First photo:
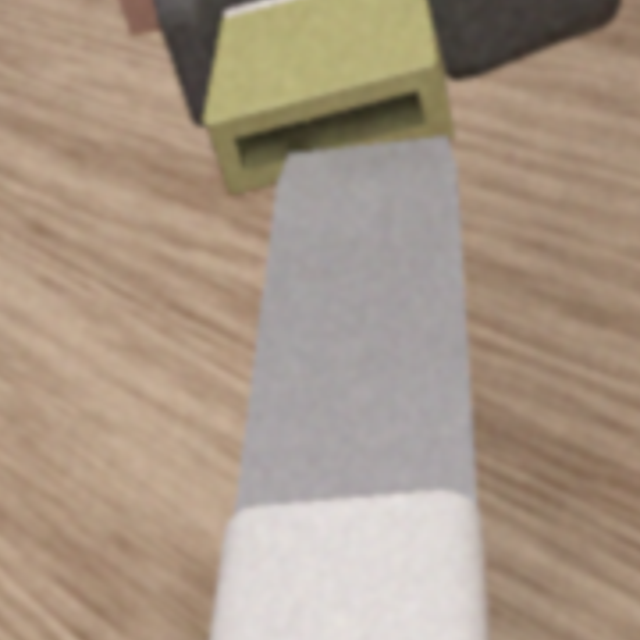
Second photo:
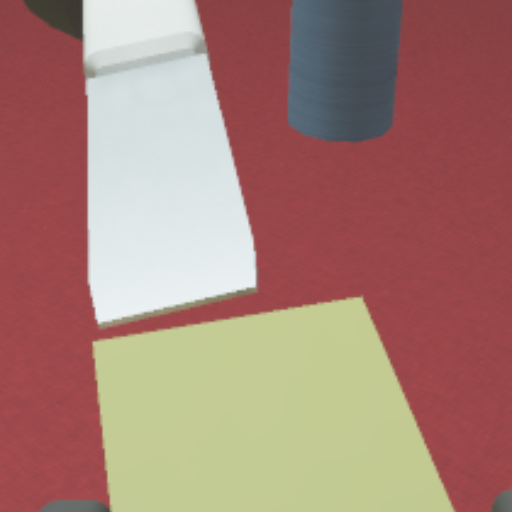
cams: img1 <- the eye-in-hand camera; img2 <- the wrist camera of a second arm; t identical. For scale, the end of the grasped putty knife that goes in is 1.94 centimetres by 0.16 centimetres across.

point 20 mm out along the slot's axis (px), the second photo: (202, 239)
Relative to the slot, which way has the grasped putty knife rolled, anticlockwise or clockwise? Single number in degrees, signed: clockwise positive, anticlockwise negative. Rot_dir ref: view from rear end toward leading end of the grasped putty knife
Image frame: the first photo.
7.2
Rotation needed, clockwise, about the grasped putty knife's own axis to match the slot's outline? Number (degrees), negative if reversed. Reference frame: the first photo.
-7.2
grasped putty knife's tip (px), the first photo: (367, 148)
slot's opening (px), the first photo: (329, 131)
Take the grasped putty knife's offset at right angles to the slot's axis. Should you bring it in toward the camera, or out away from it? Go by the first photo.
Out away from it
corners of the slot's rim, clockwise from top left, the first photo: (232, 138), (418, 89), (427, 124), (244, 172)
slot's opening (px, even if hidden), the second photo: (231, 352)
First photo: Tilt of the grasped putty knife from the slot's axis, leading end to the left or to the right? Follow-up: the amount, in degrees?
right, 1.9°
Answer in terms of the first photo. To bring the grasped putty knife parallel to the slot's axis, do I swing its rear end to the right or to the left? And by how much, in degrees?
right, 1.9°
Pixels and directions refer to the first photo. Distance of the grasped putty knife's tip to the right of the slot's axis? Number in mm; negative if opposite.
4
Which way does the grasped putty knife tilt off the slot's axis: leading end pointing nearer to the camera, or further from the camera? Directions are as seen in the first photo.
nearer
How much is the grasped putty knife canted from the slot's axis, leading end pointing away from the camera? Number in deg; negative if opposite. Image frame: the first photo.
-5.2
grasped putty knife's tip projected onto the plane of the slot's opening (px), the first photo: (366, 121)
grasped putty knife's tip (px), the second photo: (178, 307)
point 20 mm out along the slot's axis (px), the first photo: (329, 201)
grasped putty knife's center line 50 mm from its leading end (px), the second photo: (152, 110)
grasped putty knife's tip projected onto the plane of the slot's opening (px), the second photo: (189, 359)
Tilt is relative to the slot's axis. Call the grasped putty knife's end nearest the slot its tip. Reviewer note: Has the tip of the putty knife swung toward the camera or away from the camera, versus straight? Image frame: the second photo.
The tip has swung 4.9° toward the camera.
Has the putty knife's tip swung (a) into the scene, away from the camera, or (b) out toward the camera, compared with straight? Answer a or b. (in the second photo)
b
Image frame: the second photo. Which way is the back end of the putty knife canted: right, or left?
It's canted right.
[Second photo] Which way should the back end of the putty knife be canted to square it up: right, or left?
It should be canted left.
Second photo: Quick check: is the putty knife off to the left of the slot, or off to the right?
It's off to the left.
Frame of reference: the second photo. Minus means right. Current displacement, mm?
4 mm
